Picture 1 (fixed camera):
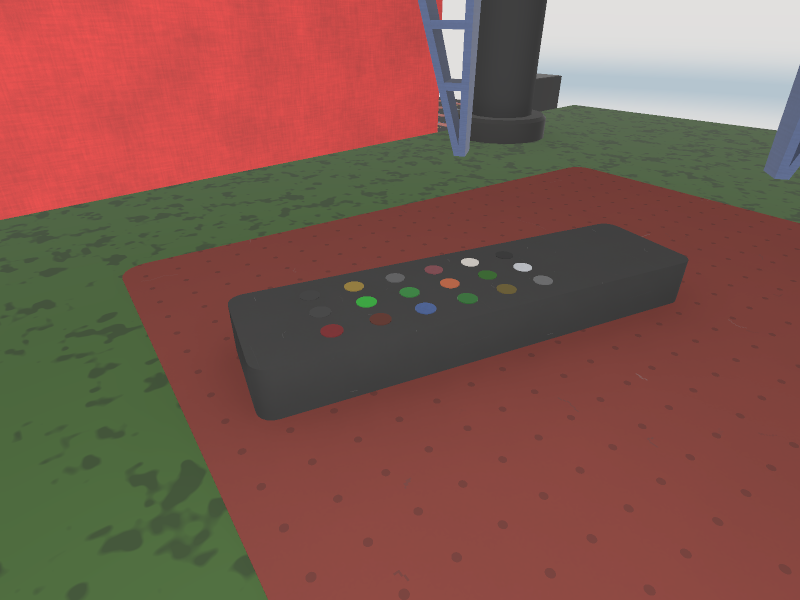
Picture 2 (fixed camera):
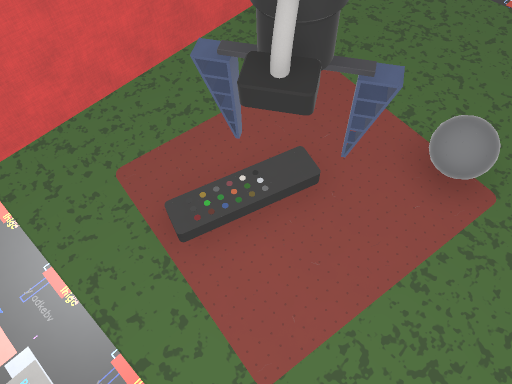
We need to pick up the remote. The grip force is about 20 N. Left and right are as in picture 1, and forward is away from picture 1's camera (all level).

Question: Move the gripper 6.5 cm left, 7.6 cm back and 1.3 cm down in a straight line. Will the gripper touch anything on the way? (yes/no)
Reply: no
